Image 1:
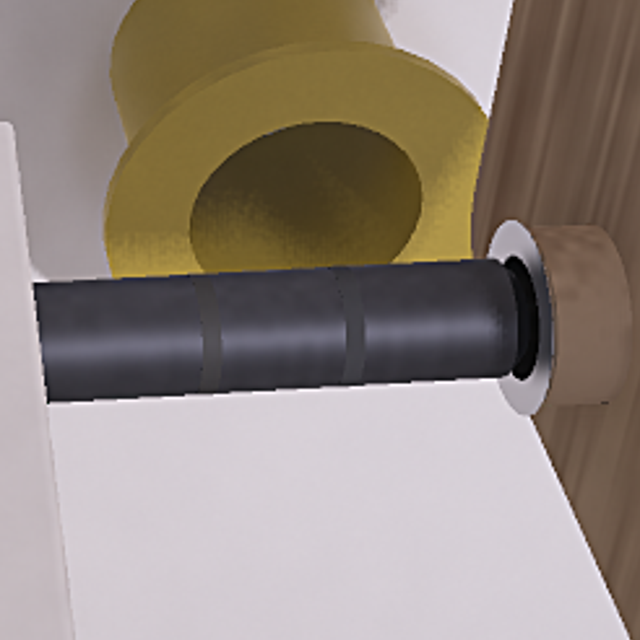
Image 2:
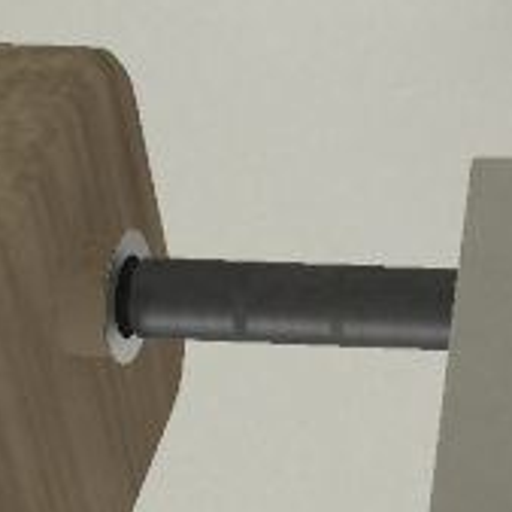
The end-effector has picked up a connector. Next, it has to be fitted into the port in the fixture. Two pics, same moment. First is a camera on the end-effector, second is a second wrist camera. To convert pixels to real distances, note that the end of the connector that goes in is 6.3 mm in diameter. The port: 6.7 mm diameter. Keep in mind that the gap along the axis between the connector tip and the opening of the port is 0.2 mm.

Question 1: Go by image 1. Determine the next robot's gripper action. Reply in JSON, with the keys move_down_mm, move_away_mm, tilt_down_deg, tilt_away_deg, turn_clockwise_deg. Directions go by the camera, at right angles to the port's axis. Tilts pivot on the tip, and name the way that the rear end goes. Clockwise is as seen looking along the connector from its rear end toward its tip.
{"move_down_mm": 0.1, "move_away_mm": 0.0, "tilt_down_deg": 0, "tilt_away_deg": 0, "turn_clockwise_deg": 0}
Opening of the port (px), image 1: (518, 317)
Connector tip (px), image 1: (515, 316)
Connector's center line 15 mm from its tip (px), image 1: (236, 332)
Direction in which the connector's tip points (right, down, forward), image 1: [1.00, -0.05, 0.07]
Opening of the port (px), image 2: (129, 296)
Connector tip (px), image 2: (131, 297)
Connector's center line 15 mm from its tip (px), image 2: (320, 304)
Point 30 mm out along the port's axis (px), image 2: (509, 313)
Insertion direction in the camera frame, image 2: [-1.00, -0.04, 0.04]
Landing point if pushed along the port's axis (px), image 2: (129, 296)
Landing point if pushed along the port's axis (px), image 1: (518, 316)
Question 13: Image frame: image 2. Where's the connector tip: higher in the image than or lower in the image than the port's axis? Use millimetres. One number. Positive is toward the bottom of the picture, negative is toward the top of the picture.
0.0
